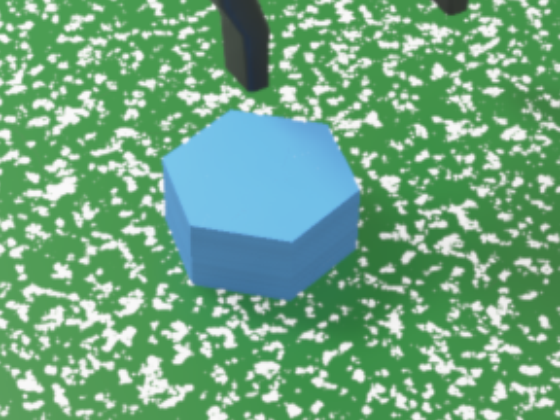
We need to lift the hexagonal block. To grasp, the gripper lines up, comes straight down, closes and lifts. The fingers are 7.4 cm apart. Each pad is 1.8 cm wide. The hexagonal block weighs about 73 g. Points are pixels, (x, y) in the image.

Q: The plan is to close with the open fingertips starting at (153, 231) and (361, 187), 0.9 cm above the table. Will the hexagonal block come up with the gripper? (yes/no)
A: yes
